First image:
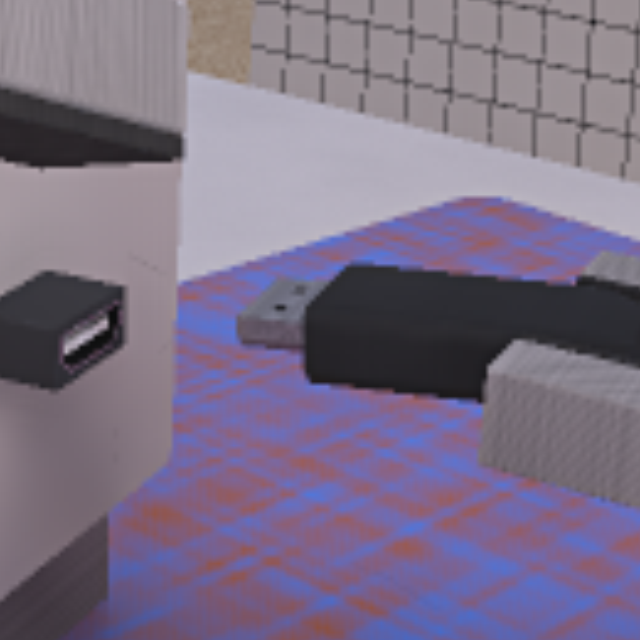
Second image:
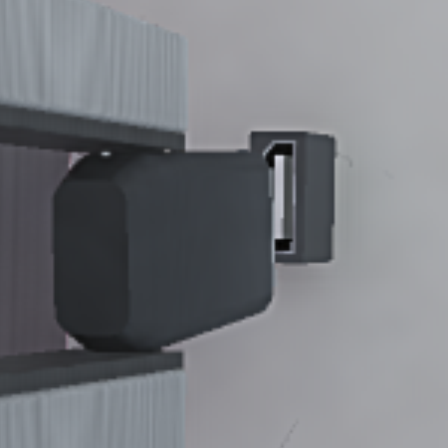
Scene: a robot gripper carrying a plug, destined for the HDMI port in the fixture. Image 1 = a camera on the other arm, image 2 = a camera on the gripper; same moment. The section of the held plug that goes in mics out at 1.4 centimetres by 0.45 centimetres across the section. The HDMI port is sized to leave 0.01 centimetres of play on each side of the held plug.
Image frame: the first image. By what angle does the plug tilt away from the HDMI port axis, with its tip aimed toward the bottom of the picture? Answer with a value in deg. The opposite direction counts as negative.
5

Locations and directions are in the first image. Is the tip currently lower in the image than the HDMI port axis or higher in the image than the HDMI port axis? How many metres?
higher, 0.0070 m

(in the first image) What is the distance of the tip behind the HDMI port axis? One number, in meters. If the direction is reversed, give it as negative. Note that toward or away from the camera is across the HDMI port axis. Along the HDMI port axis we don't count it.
0.0012

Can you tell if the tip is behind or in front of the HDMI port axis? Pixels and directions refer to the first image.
behind
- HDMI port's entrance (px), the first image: x=91, y=337
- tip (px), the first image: x=257, y=313
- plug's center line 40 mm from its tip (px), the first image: x=584, y=348
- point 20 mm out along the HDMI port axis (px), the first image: x=238, y=369
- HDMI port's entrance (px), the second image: x=276, y=197
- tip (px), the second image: x=257, y=228
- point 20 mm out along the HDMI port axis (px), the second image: x=213, y=194
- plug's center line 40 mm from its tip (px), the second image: x=120, y=253
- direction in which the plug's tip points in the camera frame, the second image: [0.27, -0.05, 0.96]
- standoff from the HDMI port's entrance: 0.0203 m
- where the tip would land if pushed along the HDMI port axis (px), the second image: x=317, y=227
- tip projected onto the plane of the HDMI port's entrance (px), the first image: x=107, y=282
